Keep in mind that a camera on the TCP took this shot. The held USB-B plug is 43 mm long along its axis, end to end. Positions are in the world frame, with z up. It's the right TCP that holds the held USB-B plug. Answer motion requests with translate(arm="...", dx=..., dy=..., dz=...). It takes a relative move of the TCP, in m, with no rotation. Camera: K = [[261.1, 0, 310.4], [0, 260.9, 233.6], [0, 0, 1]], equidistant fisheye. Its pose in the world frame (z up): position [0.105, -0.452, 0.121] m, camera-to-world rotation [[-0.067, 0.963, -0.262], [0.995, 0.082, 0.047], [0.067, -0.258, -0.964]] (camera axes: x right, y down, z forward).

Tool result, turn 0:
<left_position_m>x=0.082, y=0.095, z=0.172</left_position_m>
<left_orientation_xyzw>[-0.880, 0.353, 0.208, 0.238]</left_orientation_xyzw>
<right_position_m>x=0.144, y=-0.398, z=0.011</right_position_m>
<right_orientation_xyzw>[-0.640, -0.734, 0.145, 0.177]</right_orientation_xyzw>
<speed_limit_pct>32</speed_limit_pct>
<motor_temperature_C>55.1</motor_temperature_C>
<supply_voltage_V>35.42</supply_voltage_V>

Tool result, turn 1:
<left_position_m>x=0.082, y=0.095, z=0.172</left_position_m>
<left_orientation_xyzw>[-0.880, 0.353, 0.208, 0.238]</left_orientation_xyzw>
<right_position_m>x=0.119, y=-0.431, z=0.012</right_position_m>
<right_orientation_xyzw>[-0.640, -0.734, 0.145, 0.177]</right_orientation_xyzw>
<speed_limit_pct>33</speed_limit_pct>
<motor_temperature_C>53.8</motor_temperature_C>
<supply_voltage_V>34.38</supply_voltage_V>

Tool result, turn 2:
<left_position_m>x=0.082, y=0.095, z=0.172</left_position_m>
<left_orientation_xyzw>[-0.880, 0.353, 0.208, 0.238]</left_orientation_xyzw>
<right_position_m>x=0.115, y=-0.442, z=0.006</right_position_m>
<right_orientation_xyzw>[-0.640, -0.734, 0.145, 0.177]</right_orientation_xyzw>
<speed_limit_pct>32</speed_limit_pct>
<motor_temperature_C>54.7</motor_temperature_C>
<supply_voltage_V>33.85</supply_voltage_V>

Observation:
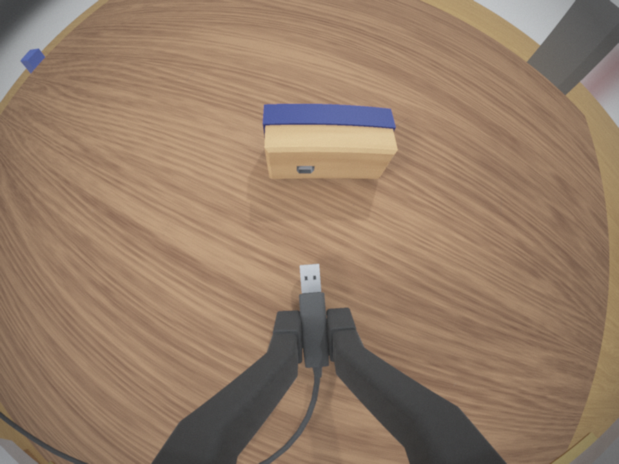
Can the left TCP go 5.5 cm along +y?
translate(arm="left", dx=0.000, dy=0.055, dz=0.000)
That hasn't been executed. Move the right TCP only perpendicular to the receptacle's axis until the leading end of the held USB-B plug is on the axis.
translate(arm="right", dx=0.000, dy=0.000, dz=0.002)
